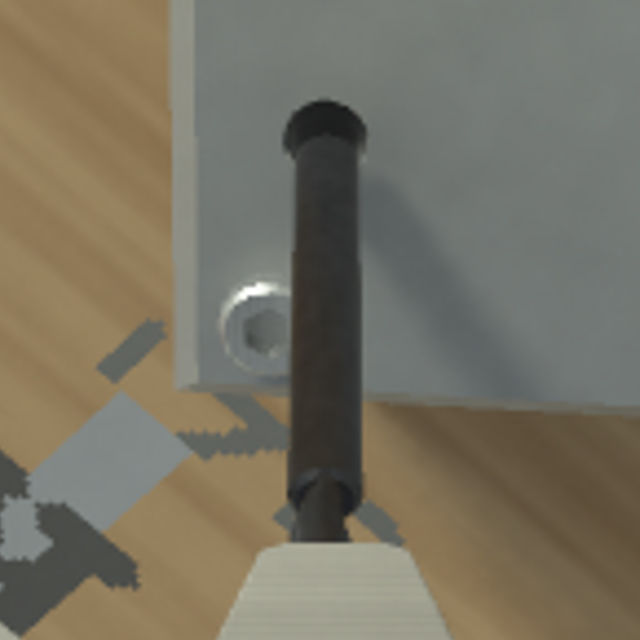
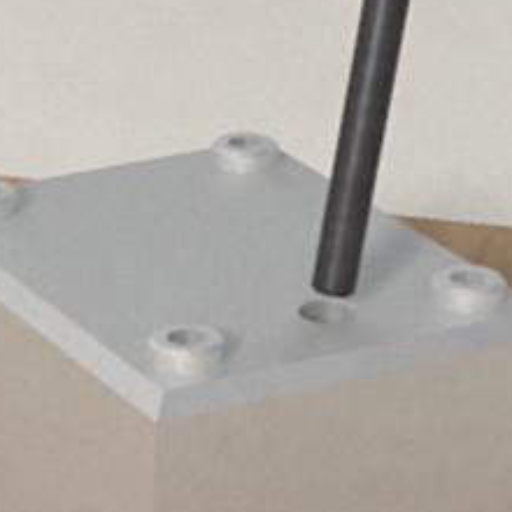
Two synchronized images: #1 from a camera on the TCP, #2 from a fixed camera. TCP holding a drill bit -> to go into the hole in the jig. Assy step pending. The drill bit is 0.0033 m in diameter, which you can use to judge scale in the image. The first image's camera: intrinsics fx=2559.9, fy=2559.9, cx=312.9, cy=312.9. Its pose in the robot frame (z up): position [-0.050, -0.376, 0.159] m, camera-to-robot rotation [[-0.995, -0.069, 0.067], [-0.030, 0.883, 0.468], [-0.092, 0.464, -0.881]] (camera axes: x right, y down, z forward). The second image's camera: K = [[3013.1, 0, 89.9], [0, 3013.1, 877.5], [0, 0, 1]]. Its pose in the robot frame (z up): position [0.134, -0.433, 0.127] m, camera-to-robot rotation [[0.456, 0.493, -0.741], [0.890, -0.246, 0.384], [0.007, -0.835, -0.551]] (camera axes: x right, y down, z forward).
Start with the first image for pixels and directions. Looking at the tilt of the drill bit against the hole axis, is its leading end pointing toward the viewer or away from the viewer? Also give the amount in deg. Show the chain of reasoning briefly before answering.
Leading end at (327, 158)
20 mm back along its center line: (325, 426)
If it were straight, that would be at (287, 347)
The difference has a component of 75.6 px away from the viewer
At about 19.83 px/mm, that's 75.6 / 19.83 = 3.8 mm
Its tail end leans asin(3.8 / 20) = 11° that way, so its leading end points toward the viewer
Answer: toward, 11°
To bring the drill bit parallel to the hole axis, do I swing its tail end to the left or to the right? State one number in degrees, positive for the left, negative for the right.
+7
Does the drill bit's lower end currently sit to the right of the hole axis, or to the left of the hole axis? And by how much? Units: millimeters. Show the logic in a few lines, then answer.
Leading end at (327, 158), hole at (326, 140)
Gap along the axis ≈ 1.3 mm
Pushed straight in, it lands at (329, 147)
Its miss has a component of 4.6 px to the right
Scale that way ≈ 19.75 px/mm
Offset = 4.6 / 19.75 = 0.2 mm
Answer: right, 0.2 mm
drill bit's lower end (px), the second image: (332, 292)
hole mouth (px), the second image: (328, 311)
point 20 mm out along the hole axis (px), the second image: (342, 40)
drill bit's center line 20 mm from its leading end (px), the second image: (384, 11)
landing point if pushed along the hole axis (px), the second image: (331, 309)
